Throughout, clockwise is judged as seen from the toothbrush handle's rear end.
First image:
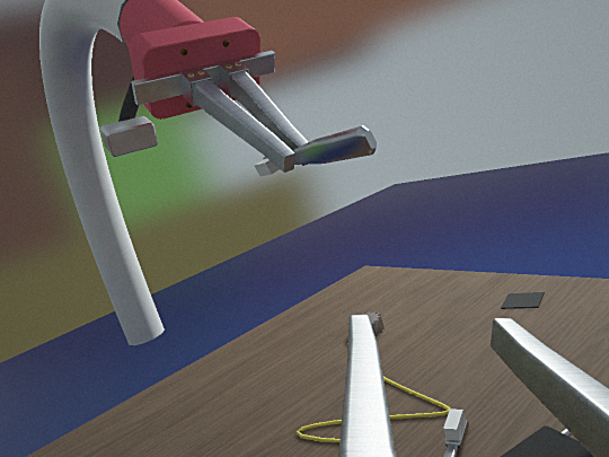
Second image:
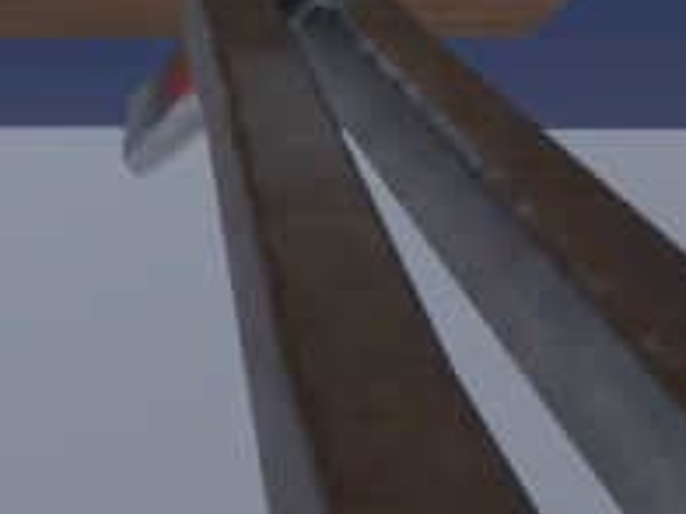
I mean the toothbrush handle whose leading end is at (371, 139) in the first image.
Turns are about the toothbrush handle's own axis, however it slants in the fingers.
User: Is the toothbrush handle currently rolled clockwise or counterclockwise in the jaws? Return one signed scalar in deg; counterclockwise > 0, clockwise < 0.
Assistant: -12
